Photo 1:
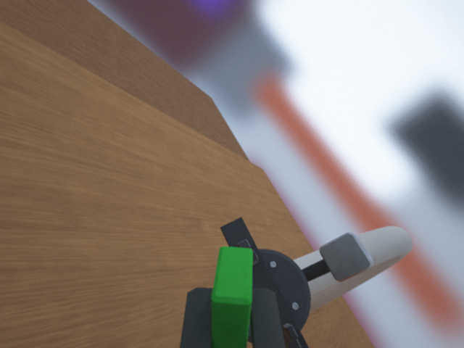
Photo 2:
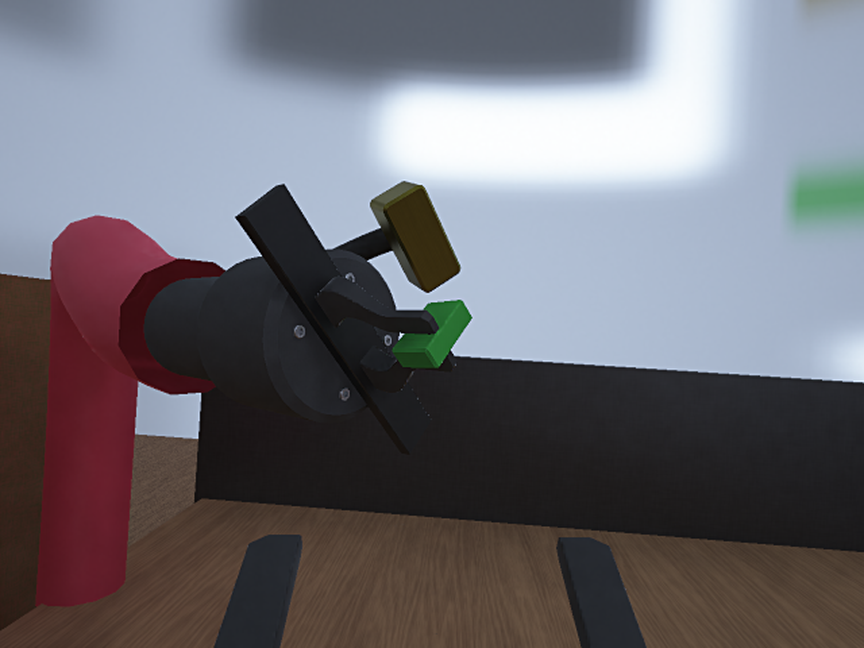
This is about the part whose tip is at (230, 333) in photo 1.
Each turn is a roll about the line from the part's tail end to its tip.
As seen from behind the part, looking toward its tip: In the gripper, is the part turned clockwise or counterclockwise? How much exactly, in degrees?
5° clockwise

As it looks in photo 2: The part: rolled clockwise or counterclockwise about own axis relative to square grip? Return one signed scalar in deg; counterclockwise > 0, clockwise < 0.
5

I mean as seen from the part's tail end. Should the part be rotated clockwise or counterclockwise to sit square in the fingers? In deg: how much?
5° counterclockwise

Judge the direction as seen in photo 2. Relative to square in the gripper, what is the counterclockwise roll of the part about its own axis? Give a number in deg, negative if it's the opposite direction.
5
